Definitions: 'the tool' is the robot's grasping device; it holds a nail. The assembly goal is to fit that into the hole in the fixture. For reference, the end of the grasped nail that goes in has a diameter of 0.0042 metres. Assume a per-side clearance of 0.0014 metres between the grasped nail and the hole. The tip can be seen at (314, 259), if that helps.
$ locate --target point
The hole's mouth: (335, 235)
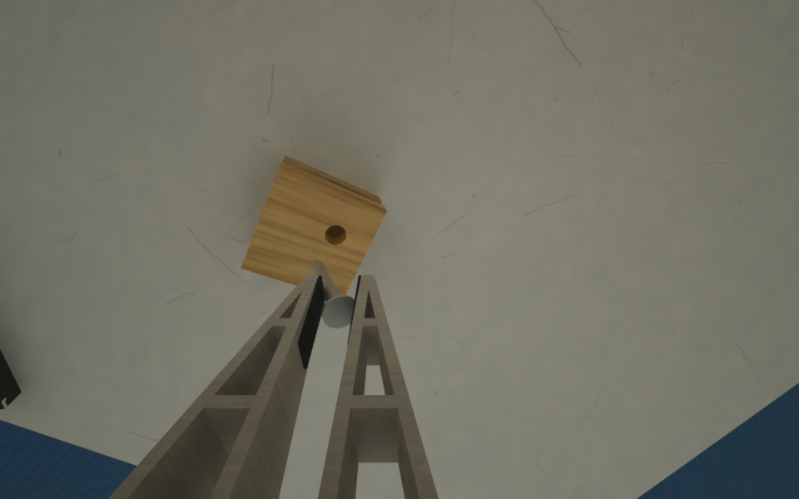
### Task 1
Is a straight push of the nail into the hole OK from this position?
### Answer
Not yet. Swing the nail's tail end 12° to the left, pivoting on its tip. Move the nail 7 mm to the right and 8 mm toward the viewer. Then guide it straight in.
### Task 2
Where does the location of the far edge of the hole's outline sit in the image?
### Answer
(335, 244)
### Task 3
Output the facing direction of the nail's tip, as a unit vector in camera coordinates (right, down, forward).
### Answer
[-0.40, -0.38, 0.83]
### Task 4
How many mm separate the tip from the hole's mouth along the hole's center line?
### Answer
3 mm
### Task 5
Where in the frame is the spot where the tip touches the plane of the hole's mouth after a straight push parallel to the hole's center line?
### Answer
(314, 255)
